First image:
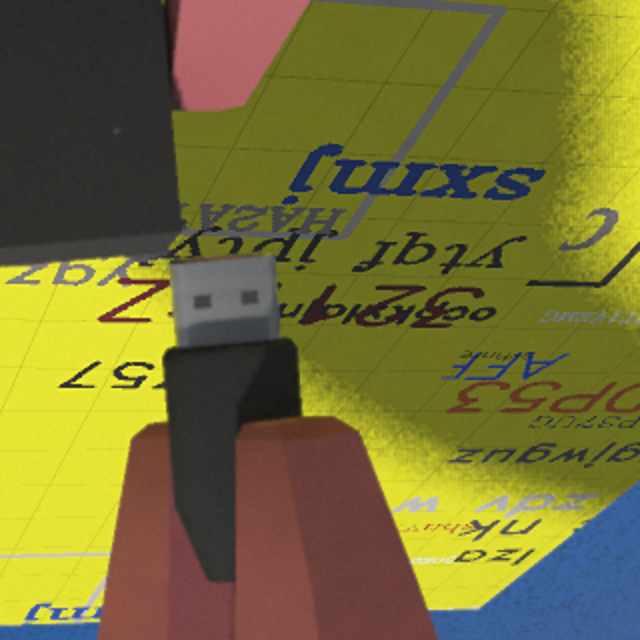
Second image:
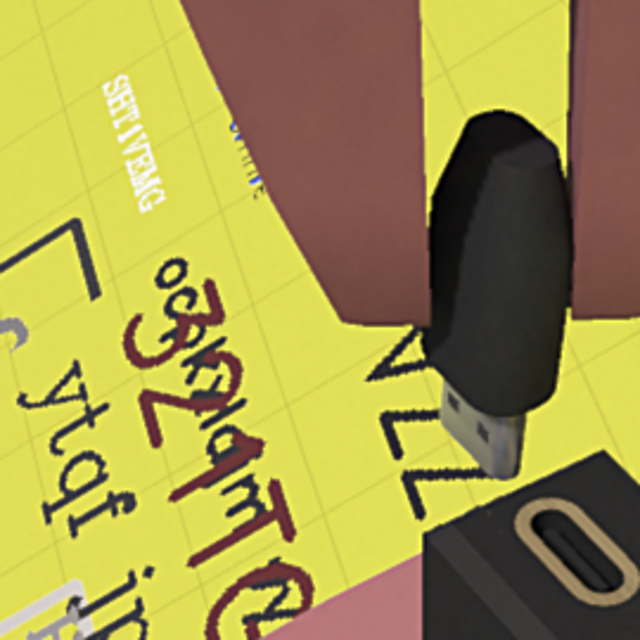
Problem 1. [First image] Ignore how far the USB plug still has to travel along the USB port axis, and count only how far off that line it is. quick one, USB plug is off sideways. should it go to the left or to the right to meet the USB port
to the left

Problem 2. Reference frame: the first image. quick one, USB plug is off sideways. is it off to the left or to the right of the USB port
to the right

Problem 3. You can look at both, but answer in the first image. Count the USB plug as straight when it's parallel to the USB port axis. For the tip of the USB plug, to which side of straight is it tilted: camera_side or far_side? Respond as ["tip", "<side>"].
["tip", "camera_side"]

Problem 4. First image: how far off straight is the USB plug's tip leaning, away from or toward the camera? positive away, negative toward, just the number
-4°
